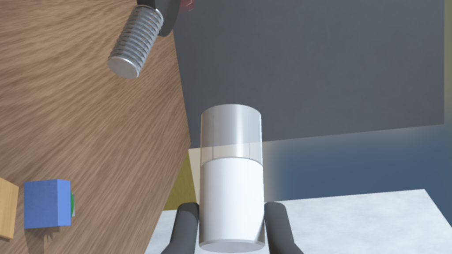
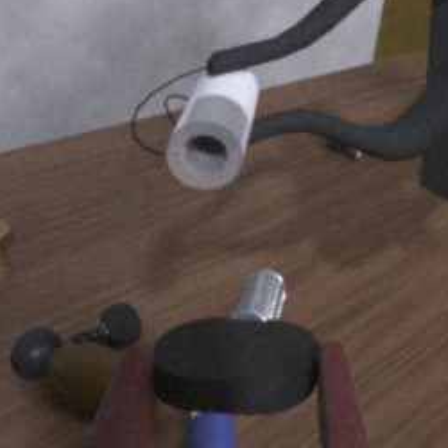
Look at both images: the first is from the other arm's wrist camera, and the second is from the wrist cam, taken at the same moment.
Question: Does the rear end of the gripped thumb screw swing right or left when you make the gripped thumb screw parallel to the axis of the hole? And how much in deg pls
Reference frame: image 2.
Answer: 9 degrees right

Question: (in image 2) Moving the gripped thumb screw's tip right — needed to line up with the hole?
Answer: No

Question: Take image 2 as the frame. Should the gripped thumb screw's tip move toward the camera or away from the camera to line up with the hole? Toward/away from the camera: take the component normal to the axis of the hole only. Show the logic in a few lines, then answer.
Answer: Image 2: tip at (265, 289), hole at (204, 155)
Image 1: tip at (122, 69), hole at (230, 117)
Let g be the gap along the axis, d the offset away from image 2's camera, and s the offset to the right in image 2
s ≈ 16.5 mm
In image 2 it looks 20.1 mm out along the axis: 0.51 g + 0.85 d - 0.11 s = 20.1
In image 1 it looks 11.2 mm out along the axis: 0.91 g - 0.09 d + 0.41 s = 11.2
Solving: g = 7.0 mm, d = 21.6 mm
So: Toward

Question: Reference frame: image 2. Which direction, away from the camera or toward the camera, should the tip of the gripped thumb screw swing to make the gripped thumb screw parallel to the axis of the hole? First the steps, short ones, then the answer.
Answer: Tip at (265, 289)
30 mm back along its center line: (228, 381)
If it were straight, that would be at (248, 436)
The difference has a component of 42.6 px toward the camera
At about 5.48 px/mm, that's 42.6 / 5.48 = 7.8 mm
Its rear end leans asin(7.8 / 30) = 15° that way, so its tip points away from the camera
So: Toward

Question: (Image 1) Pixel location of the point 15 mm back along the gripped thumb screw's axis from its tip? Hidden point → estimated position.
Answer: (146, 20)

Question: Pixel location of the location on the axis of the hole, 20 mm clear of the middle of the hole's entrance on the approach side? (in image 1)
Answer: (230, 47)

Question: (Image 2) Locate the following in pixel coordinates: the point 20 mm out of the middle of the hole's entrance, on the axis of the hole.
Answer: (182, 219)

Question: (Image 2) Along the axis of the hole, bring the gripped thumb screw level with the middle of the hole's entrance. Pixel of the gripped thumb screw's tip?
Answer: (268, 265)

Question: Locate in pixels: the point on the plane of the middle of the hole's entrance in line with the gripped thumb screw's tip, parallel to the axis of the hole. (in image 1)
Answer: (119, 96)

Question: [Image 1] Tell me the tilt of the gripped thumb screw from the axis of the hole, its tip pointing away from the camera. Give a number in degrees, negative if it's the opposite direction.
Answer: -3

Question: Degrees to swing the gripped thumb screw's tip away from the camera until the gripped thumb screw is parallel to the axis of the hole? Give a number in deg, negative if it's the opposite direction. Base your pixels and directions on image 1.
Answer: 3
